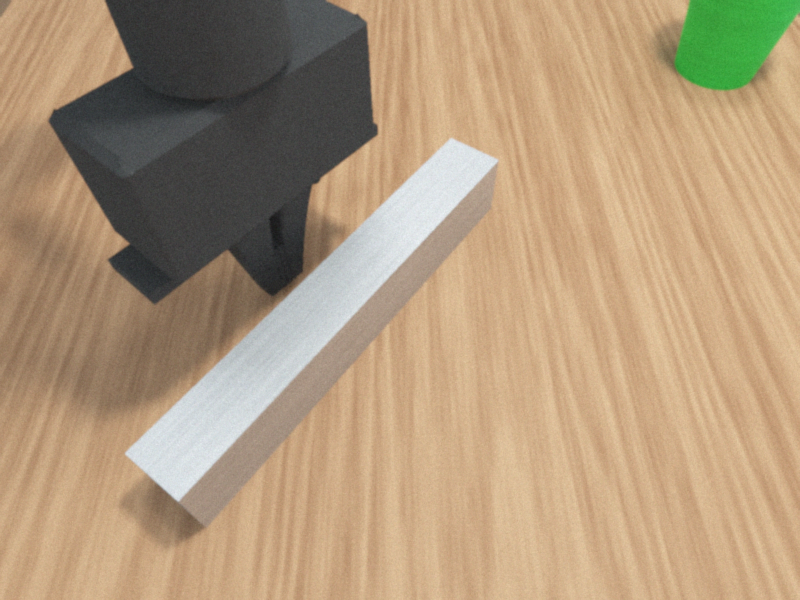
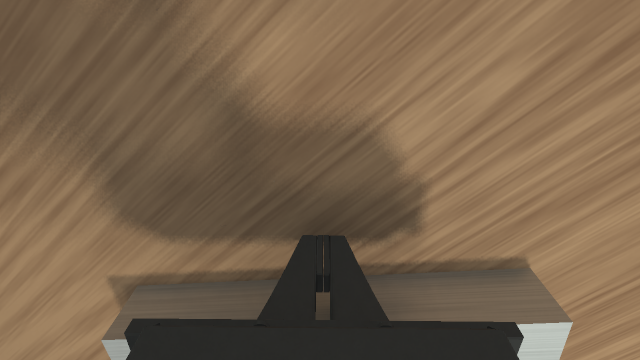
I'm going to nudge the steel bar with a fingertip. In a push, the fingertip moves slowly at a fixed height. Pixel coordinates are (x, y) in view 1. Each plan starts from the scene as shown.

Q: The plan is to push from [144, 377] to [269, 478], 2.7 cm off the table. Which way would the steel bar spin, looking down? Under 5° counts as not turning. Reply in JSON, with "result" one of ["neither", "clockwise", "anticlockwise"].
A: {"result": "anticlockwise"}

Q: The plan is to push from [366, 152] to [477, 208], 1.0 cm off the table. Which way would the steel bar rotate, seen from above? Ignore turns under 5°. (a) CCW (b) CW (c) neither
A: b

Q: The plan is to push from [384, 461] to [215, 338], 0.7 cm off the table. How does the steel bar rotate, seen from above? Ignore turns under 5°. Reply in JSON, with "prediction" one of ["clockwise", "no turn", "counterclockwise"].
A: {"prediction": "clockwise"}

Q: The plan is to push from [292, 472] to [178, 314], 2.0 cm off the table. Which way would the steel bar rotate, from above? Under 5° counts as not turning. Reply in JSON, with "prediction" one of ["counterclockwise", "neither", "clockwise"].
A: {"prediction": "clockwise"}

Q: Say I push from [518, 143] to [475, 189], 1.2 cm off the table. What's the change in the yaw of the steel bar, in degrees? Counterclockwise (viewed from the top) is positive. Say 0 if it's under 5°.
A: 0

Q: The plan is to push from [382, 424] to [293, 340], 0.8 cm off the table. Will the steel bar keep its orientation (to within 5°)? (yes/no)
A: no

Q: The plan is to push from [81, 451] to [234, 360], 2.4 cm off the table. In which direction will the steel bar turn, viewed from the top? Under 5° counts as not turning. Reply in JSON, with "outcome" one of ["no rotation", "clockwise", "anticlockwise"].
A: {"outcome": "no rotation"}

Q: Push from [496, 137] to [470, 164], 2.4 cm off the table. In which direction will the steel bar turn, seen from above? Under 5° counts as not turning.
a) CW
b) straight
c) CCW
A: b

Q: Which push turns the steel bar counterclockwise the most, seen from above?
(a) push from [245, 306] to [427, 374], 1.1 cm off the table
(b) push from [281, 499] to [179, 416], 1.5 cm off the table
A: (a)
